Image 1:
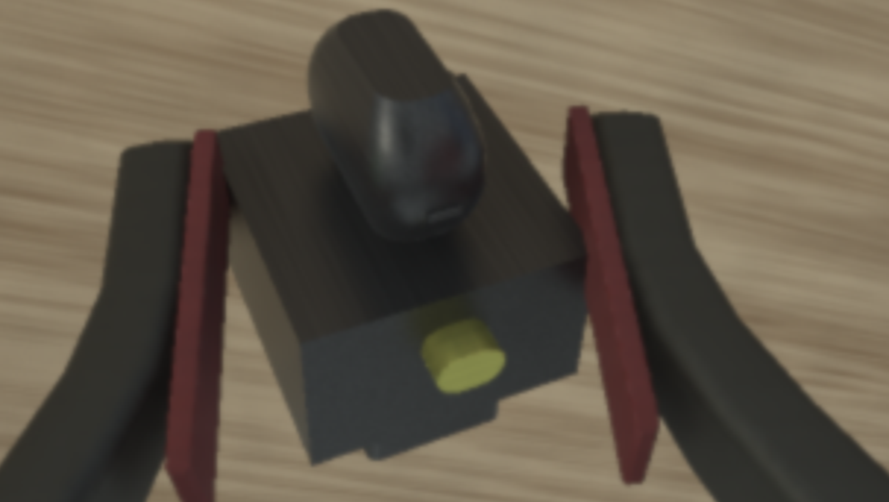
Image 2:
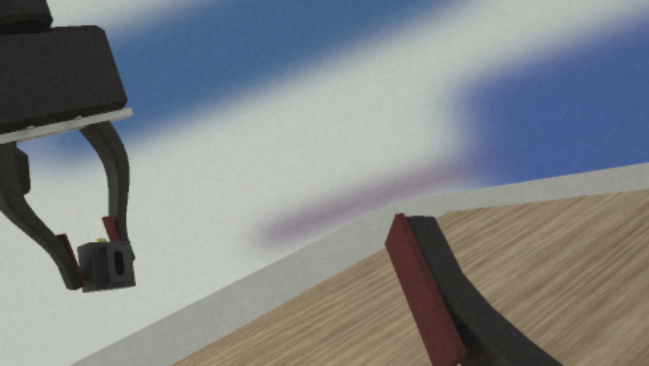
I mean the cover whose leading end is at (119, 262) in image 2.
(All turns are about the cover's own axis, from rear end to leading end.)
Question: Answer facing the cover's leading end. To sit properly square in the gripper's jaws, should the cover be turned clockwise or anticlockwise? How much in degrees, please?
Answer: 19 deg anticlockwise

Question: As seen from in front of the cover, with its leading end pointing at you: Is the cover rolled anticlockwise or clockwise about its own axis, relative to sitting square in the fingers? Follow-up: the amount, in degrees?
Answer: 19 deg clockwise

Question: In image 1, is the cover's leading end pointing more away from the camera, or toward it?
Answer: Away

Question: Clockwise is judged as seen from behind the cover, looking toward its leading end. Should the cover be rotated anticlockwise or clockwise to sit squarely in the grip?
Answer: Clockwise

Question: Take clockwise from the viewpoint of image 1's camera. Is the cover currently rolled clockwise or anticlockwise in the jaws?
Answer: Anticlockwise
